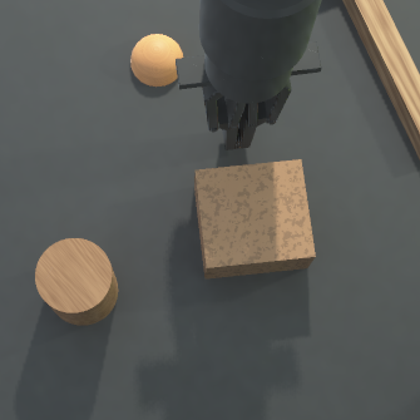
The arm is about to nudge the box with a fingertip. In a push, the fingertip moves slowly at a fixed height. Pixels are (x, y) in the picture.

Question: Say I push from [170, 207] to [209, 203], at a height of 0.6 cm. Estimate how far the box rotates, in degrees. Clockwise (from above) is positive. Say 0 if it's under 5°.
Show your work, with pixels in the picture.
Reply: In the picture, it goes mostly right.
The center of mass is at [252, 220]. Projected to the push's height, it's at [250, 224].
The push's line passes above the center of mass.
Pushing right, above the center of mass, turns it clockwise.
Answer: 10
